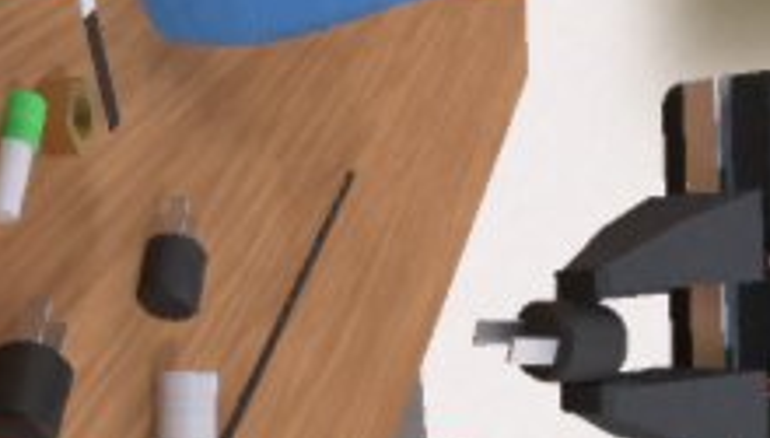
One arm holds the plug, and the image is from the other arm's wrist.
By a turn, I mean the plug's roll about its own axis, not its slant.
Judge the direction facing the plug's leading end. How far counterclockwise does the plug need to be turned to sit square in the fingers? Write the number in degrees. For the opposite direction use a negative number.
18.6
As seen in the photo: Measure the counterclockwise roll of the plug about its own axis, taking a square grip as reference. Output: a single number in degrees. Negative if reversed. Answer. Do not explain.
-18.6
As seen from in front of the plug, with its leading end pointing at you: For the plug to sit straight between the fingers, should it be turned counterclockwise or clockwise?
counterclockwise
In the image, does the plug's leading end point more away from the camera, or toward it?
toward
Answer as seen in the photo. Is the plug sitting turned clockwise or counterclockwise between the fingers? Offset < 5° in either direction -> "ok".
clockwise
